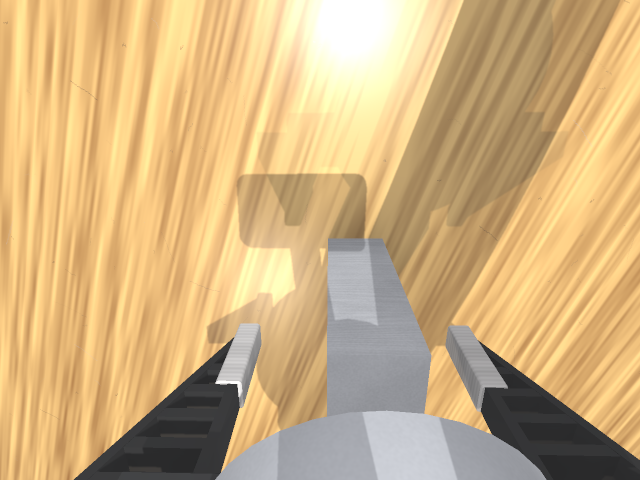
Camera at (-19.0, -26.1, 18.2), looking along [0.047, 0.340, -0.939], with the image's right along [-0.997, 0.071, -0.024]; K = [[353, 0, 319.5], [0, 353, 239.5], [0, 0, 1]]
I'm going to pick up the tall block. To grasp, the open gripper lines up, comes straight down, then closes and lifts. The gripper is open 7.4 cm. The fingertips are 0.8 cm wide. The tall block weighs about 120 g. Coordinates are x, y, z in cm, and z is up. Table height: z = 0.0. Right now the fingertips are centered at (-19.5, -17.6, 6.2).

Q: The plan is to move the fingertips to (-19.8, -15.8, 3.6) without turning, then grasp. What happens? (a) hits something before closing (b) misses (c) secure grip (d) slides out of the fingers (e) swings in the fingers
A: c

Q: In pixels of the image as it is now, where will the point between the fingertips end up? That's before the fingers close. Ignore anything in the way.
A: (357, 335)
